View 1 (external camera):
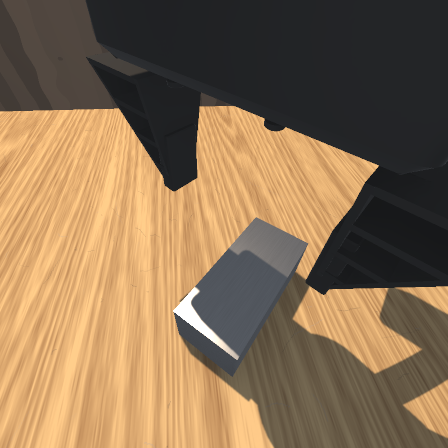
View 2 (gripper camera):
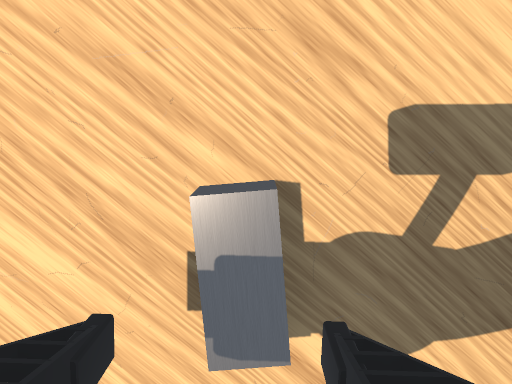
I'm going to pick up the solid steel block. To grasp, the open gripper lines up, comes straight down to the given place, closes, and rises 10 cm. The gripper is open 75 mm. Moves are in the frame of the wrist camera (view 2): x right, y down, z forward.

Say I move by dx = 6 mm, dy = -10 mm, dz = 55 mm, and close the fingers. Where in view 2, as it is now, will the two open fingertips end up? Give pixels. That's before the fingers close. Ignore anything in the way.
(165, 276) and (316, 281)

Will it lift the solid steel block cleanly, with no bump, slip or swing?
Yes.

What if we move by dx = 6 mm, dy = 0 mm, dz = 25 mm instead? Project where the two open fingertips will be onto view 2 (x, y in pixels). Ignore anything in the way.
(148, 315) and (325, 321)

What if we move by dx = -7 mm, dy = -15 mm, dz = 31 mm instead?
(121, 277) and (293, 282)
